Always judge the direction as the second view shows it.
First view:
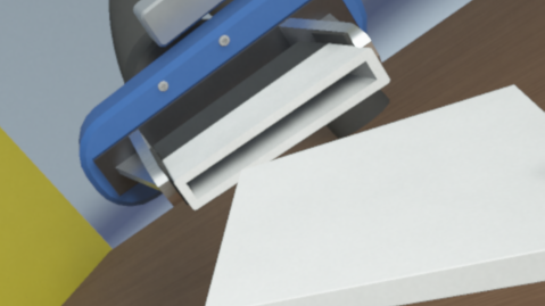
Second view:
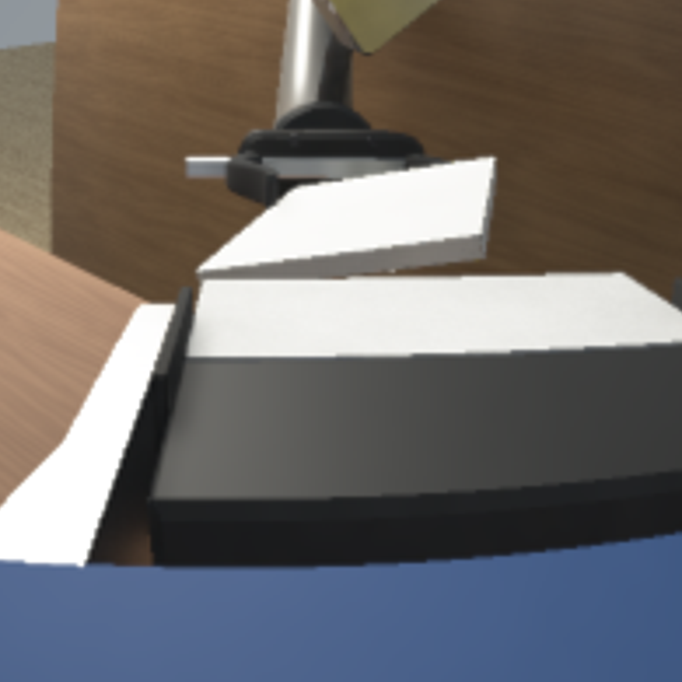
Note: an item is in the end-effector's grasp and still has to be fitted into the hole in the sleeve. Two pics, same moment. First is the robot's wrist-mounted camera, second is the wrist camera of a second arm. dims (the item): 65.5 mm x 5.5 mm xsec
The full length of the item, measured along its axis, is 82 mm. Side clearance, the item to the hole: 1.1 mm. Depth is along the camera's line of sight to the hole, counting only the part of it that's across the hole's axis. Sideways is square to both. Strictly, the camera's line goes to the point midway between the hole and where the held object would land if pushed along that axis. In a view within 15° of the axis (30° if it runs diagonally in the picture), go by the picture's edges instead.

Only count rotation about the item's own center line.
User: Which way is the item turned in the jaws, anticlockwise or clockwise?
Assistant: Anticlockwise

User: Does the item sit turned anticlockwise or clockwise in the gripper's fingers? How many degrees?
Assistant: 14 deg anticlockwise
